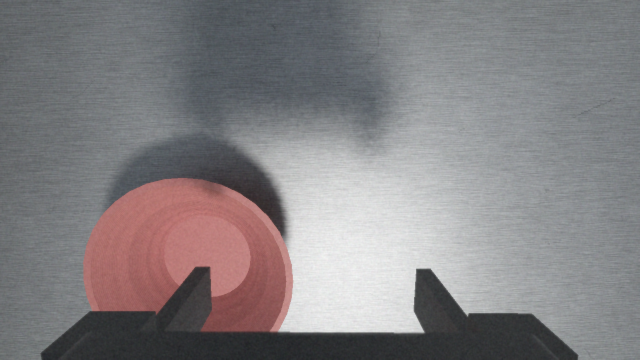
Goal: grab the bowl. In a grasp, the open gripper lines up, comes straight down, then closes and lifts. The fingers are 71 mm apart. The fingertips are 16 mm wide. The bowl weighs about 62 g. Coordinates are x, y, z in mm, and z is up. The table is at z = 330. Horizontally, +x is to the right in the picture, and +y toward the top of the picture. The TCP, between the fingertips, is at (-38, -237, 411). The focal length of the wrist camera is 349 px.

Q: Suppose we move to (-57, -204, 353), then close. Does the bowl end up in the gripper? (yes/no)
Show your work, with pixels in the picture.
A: Open fingertips: (203, 171) and (346, 173)
Their height above the table: 23 mm
Way in: a finger hits the bowl at (194, 179).
Answer: no

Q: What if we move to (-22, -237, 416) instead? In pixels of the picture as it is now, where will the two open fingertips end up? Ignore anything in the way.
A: (254, 294) and (464, 296)

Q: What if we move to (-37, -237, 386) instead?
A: (230, 259) and (399, 260)

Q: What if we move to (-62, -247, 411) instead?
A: (145, 315) and (346, 316)

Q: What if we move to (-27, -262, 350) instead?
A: (268, 278) and (400, 279)

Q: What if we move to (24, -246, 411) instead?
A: (387, 312) and (584, 313)

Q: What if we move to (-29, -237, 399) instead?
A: (243, 272) and (427, 274)

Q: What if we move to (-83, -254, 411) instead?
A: (87, 333) and (286, 334)
